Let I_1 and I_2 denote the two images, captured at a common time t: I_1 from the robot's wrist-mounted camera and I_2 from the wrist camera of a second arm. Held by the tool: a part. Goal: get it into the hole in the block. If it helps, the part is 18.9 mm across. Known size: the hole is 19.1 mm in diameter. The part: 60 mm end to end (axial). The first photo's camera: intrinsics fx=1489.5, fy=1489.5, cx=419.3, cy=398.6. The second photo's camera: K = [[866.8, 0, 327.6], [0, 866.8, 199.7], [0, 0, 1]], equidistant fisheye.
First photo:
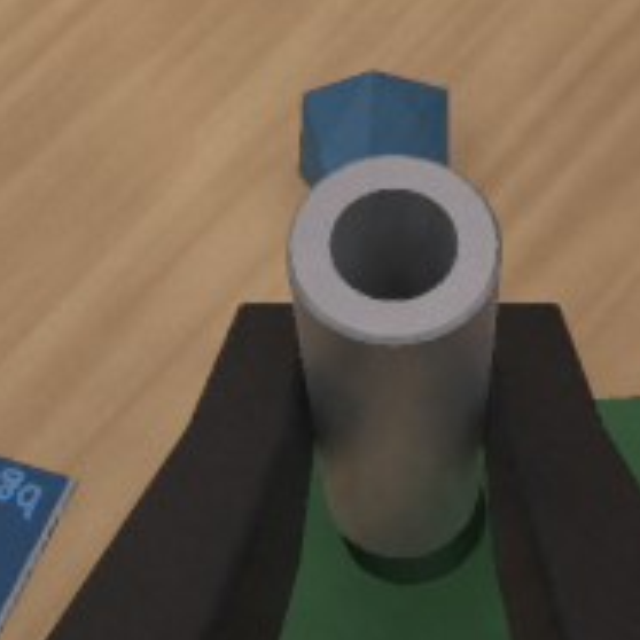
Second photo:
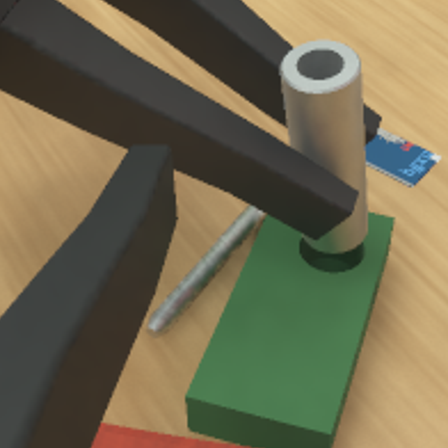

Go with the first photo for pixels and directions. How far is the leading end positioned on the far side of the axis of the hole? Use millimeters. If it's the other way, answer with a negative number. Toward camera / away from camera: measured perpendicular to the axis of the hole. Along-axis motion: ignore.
0.1

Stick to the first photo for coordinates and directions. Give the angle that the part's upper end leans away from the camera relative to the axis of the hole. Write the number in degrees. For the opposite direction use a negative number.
-8

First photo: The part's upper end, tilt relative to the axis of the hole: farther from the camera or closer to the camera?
closer

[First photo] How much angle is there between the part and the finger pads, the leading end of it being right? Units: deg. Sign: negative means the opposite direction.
0
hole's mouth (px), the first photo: [413, 515]
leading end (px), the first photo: [401, 484]
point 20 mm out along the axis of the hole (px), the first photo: [385, 444]
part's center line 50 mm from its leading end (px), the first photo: [395, 295]
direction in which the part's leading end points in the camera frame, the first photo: [0.00, 0.40, 0.92]
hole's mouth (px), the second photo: [332, 248]
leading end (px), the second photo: [334, 226]
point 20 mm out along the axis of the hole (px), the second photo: [337, 196]
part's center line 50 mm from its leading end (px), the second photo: [323, 94]
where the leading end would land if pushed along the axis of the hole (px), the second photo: [332, 248]
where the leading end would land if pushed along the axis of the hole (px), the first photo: [413, 514]
